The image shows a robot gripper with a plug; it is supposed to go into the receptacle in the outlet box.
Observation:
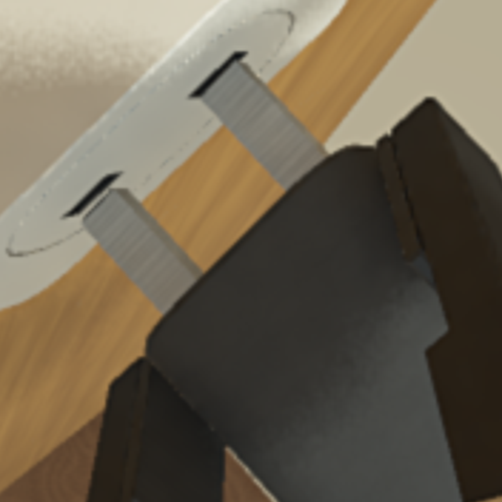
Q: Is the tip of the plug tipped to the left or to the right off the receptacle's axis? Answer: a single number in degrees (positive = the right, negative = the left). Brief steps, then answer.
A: Tip at [160, 141]
50 mm back along its center line: [436, 443]
If it were straight, that would be at [426, 449]
The difference has a component of 11.8 px to the right
At about 8.24 px/mm, that's 11.8 / 8.24 = 1.4 mm
Its tail end leans asin(1.4 / 50) = 2° that way, so its tip points to the left
So: -2

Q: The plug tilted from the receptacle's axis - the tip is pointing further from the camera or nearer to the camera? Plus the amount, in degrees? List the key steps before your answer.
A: If it were straight, the plug would be seen about 79° from end-on
It's seen about 75° from end-on
Its tail end leans 79 - 75 = 4° nearer to the camera, so its tip points further from the camera
So: 4 degrees further

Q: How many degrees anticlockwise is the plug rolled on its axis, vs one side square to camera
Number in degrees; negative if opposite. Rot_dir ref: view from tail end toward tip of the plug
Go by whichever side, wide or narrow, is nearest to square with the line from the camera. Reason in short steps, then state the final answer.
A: Across its tip, its midline runs from [85, 220] to [238, 59]
Square to the camera, that would run from [74, 219] to [245, 64]
So it's rolled about 16° anticlockwise
So: +16
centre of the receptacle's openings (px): [154, 136]
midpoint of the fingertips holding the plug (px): [297, 278]
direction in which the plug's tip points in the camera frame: [-0.68, -0.73, 0.08]
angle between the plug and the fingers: 64 degrees
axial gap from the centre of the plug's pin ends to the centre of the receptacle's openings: 0.9 mm
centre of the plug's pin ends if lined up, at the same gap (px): [159, 141]
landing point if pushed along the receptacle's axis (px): [155, 136]
